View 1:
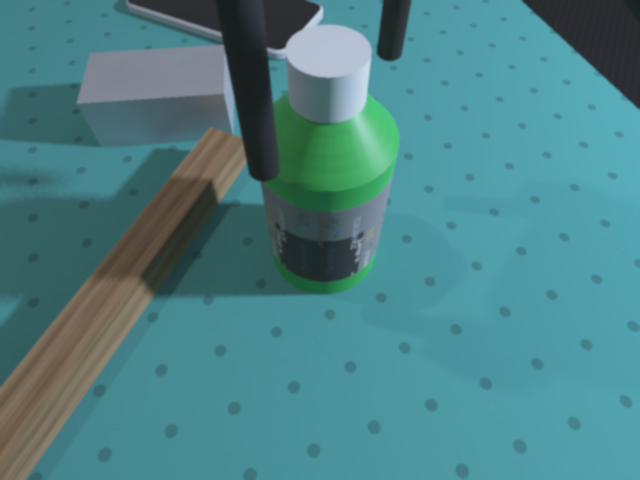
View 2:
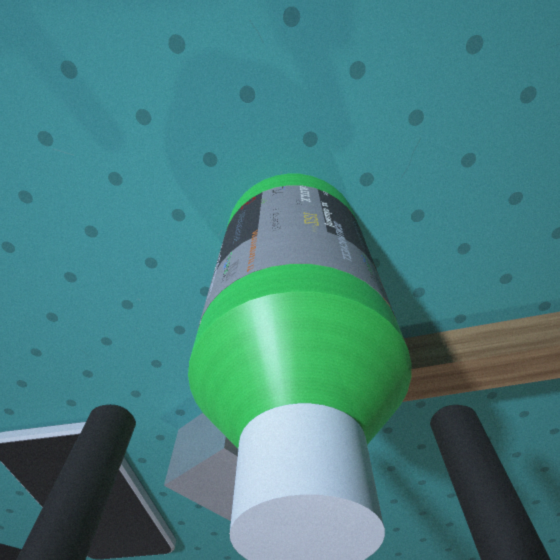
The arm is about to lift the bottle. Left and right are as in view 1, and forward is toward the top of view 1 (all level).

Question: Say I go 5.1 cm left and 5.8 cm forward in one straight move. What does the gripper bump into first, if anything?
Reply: Nothing
